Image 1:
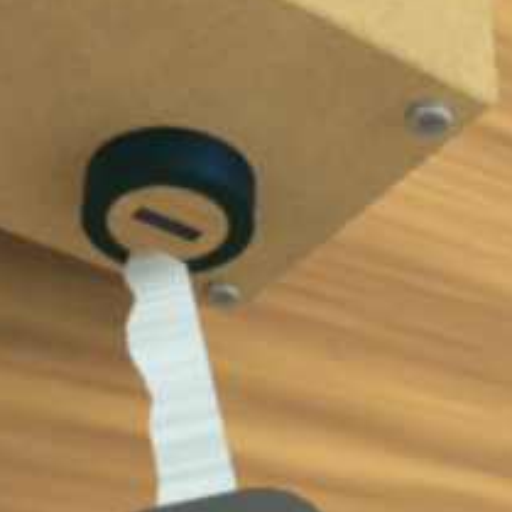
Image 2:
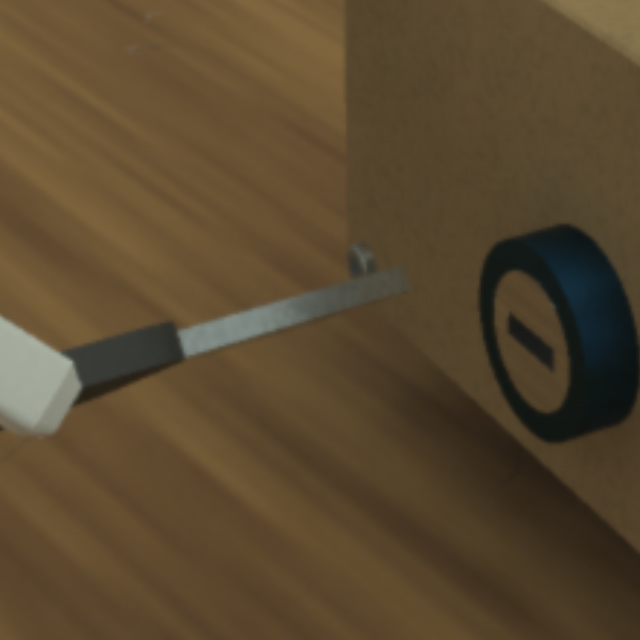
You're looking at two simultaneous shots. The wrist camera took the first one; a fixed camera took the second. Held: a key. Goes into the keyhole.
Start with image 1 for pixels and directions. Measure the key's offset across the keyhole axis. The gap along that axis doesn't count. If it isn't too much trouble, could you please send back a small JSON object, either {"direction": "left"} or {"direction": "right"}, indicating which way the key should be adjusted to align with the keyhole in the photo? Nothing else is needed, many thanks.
{"direction": "right"}
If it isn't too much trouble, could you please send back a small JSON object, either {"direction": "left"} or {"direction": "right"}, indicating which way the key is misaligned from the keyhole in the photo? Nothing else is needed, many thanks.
{"direction": "left"}
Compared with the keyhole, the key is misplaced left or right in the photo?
Left
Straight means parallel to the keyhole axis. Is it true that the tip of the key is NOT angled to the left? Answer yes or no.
no
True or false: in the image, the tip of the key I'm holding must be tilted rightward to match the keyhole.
True
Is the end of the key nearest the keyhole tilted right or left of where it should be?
left
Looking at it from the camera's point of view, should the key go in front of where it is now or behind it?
behind
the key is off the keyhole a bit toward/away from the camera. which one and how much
toward, 9.1 mm
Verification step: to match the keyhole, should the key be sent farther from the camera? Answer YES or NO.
YES
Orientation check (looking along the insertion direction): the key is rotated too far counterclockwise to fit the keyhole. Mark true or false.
True
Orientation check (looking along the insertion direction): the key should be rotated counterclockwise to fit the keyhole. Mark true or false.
False
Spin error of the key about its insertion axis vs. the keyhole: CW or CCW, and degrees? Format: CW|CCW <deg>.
CCW 36.8
